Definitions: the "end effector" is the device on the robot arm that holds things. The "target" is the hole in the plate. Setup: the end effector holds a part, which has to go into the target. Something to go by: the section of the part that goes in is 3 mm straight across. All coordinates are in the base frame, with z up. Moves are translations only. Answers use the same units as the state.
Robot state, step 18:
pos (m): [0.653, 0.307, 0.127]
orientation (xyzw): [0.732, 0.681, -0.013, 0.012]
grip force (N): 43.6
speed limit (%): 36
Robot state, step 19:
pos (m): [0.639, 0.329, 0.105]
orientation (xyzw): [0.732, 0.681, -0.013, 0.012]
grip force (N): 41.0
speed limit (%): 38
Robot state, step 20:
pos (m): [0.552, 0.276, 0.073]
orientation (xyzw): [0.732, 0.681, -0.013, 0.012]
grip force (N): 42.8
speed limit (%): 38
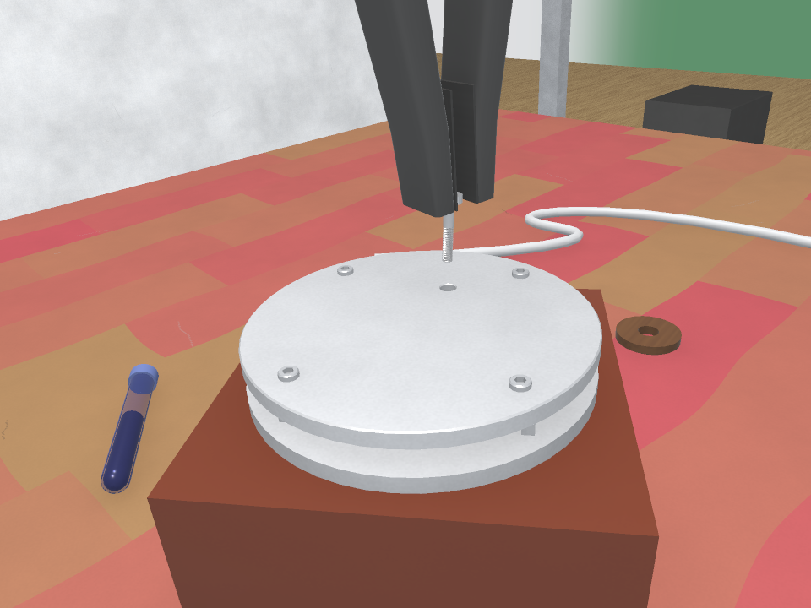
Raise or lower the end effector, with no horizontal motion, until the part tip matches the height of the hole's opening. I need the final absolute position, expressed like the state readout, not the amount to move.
[0.552, 0.276, 0.065]
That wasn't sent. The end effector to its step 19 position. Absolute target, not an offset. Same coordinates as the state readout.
[0.639, 0.329, 0.105]
